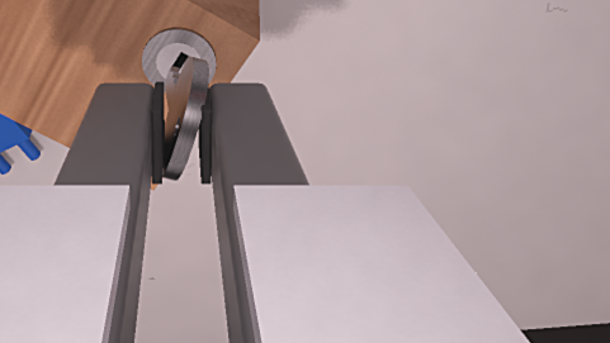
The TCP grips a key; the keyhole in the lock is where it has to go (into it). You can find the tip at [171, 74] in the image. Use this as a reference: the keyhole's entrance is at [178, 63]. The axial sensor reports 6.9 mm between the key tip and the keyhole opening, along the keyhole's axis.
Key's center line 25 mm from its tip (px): [177, 96]
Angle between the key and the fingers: 5°
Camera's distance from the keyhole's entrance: 18.3 cm
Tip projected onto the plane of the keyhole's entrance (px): [174, 63]
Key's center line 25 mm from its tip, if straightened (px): [160, 120]
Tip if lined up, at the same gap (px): [176, 74]
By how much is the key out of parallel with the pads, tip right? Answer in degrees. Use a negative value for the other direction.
-4
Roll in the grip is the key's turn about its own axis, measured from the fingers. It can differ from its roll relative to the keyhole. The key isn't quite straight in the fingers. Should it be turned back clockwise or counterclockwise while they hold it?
It should be turned back counterclockwise, 16 degrees.
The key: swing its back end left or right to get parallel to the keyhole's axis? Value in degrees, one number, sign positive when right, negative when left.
-6
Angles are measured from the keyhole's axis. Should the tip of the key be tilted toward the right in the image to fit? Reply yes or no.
yes
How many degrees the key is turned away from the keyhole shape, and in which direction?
13° counterclockwise
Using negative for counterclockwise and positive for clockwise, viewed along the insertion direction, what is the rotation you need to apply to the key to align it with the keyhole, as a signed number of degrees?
+13°
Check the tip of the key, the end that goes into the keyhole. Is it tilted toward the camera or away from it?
Away from it
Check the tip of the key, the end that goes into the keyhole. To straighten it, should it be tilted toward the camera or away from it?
Toward the camera
